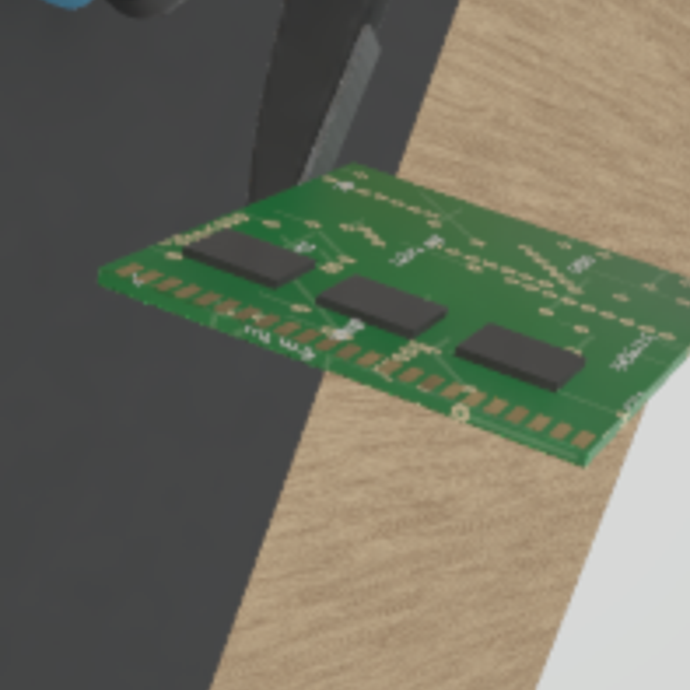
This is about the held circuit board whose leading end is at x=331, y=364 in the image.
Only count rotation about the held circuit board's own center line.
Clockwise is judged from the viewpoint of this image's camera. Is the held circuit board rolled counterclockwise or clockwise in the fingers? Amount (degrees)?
5° clockwise
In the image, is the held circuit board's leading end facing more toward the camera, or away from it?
toward
